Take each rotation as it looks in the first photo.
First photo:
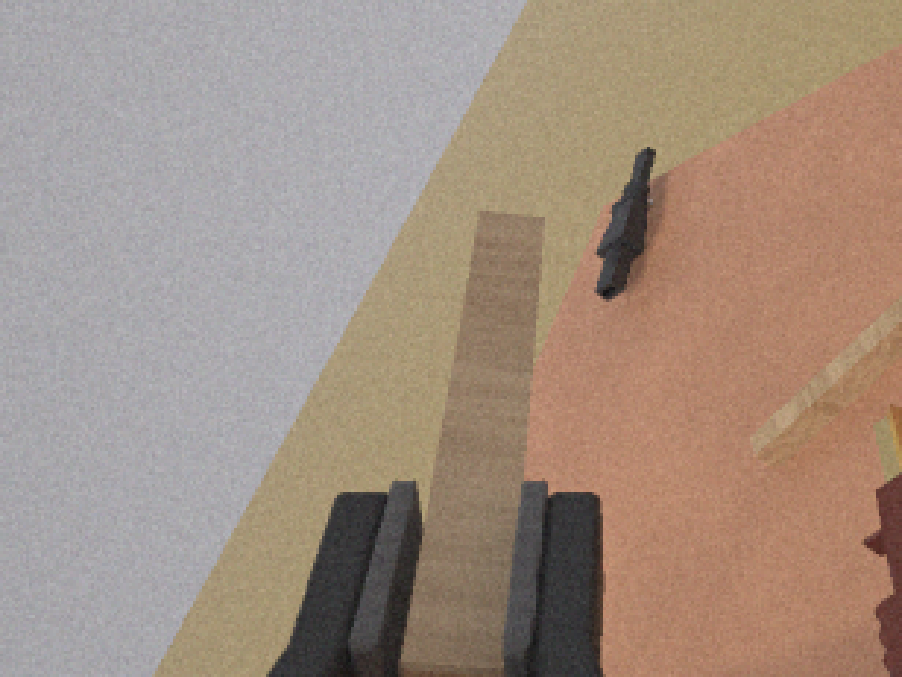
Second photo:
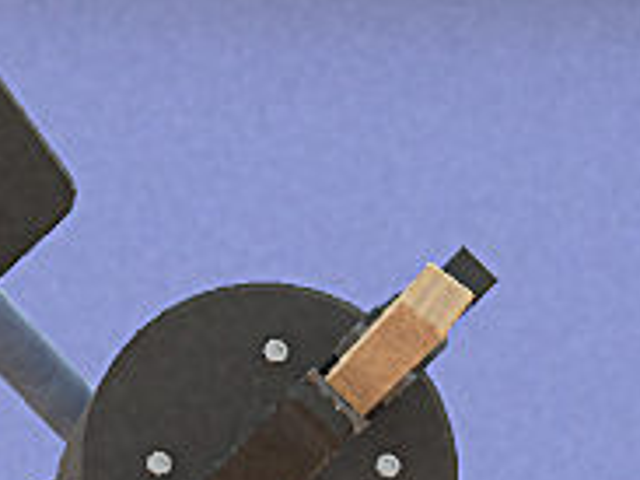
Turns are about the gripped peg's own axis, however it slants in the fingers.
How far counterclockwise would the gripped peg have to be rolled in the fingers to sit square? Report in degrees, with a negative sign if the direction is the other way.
8.9
